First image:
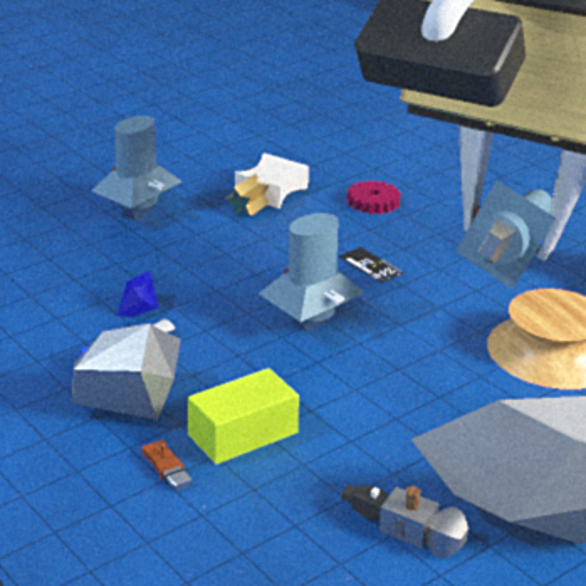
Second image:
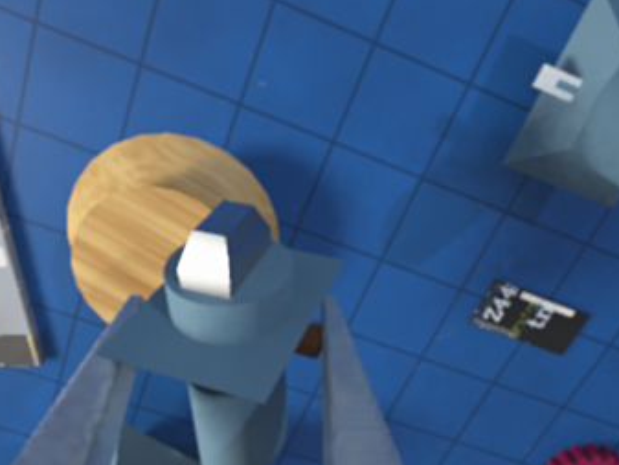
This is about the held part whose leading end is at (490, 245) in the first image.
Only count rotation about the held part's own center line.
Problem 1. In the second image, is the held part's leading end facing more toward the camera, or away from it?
toward
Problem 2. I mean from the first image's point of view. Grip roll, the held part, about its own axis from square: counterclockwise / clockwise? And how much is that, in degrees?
clockwise, 20°
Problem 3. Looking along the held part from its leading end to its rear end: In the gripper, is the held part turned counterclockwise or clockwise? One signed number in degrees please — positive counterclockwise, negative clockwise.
-20
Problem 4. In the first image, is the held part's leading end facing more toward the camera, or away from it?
toward
